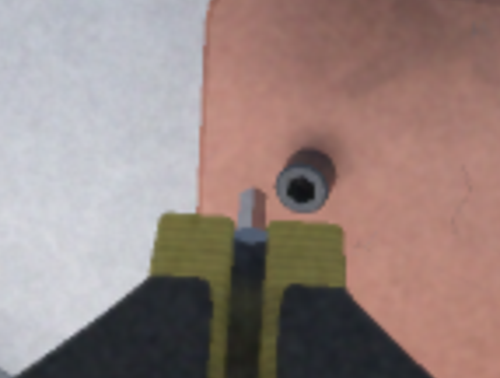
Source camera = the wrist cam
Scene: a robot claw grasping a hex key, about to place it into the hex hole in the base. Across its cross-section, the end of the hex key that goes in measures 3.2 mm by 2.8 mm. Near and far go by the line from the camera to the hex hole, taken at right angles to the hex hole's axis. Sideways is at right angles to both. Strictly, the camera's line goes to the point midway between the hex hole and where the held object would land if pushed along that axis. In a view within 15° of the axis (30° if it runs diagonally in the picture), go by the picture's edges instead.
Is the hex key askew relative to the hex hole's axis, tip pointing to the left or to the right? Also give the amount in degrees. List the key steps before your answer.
Tip at [253, 199]
30 mm back along its center line: [243, 338]
If it were straight, that would be at [169, 334]
The difference has a component of 66.6 px to the right
At about 11.43 px/mm, that's 66.6 / 11.43 = 5.8 mm
Its tail end leans asin(5.8 / 30) = 11° that way, so its tip points to the left
So: Left, 11 degrees
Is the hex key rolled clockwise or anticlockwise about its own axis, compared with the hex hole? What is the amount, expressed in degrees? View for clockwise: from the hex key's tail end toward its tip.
Hard to tell from this view: somewhere between 13 degrees clockwise and 19 degrees anticlockwise. I'd look again from closer, or from another side.
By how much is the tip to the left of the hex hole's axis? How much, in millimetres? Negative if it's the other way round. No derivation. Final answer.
3.9
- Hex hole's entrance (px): [301, 190]
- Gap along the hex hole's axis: 11.3 mm
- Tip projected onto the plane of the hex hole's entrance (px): [278, 159]
